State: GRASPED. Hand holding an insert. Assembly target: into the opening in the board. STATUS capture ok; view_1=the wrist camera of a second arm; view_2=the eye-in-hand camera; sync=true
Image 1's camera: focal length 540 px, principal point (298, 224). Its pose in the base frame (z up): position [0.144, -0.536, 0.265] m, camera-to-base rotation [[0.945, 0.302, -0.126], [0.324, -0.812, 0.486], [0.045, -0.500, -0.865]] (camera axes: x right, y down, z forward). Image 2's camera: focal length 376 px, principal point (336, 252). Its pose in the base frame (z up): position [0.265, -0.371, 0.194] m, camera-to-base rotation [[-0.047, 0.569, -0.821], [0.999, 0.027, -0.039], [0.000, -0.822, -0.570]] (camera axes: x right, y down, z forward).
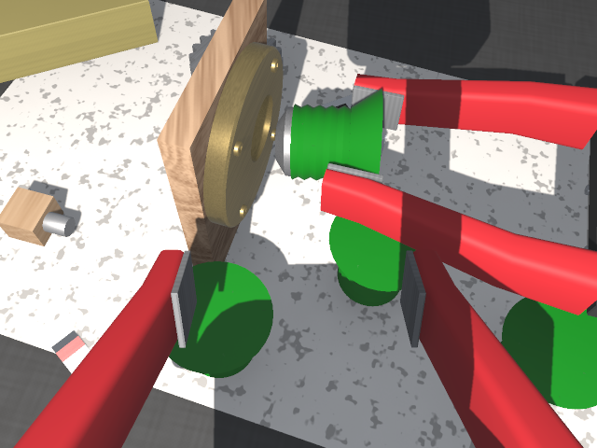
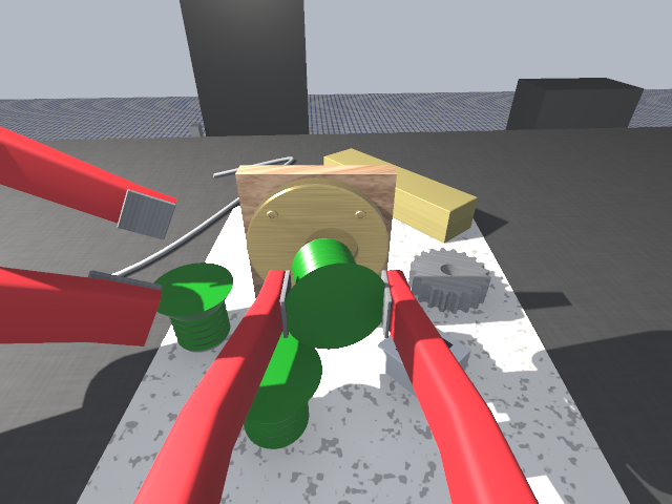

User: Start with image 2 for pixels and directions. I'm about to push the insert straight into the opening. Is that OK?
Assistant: No. Tilt the insert's back end 11.3° left and 5.2° away from the camera, pivoting on its leading end. Move the insert 5.7 mm right and 0.6 mm away from the camera. Then push it straight in.
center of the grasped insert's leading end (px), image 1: (277, 141)
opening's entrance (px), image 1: (262, 128)
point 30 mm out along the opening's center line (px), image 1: (323, 144)
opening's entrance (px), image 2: (331, 251)
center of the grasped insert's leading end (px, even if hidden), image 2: (320, 259)
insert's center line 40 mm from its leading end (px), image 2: (334, 301)
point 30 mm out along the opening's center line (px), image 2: (330, 283)
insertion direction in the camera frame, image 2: [0.00, -0.57, 0.82]
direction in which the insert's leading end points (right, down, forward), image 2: [-0.20, -0.49, 0.85]
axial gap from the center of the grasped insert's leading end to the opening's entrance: 9.2 mm
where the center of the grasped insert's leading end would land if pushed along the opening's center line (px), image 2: (321, 250)
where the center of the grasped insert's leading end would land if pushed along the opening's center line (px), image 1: (258, 136)
